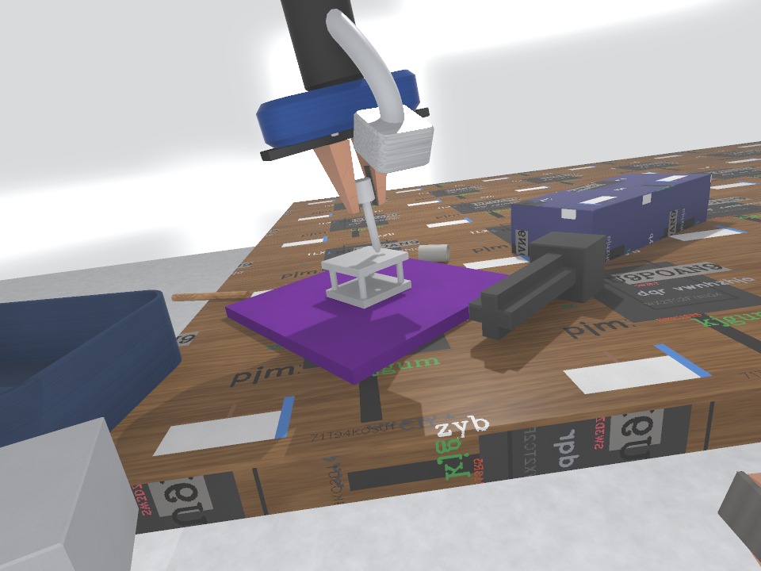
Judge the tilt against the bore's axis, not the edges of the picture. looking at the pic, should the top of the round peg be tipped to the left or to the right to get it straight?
right

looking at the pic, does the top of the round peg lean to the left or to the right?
left

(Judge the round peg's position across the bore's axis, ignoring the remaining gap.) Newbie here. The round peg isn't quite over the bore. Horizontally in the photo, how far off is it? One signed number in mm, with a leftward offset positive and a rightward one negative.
+1.5 mm

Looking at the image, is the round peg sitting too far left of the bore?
Yes

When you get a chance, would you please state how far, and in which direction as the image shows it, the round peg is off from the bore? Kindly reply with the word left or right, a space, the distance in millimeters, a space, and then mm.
left 1.5 mm
